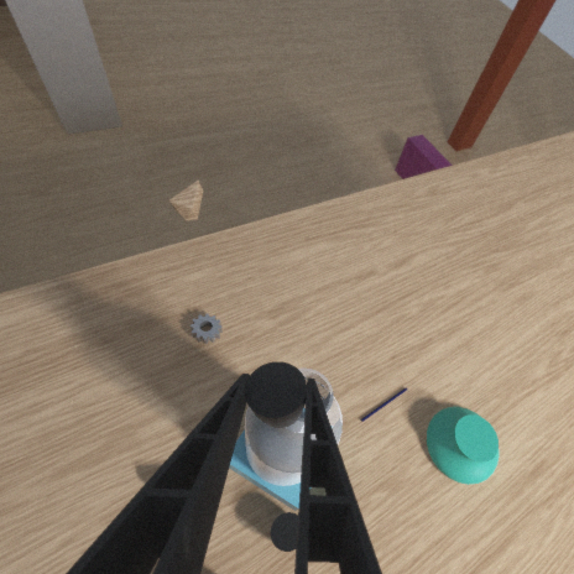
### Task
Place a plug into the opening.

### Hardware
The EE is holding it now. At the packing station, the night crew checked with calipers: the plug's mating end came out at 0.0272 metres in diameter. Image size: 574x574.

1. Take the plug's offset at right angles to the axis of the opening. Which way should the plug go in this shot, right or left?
It should go right.
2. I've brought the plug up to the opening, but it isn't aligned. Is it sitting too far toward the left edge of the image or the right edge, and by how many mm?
The left edge, 11 mm
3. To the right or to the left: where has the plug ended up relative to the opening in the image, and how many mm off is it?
To the left, 11 mm
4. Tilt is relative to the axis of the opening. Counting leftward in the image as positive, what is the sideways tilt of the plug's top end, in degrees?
10.7°
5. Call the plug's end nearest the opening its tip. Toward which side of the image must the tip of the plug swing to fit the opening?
Left
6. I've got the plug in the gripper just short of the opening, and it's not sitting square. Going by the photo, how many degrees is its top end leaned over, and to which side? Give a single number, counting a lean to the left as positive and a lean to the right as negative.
10.7°
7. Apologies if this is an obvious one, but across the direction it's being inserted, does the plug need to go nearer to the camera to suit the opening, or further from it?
further
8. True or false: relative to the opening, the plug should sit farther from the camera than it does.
True
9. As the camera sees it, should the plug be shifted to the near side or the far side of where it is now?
the far side
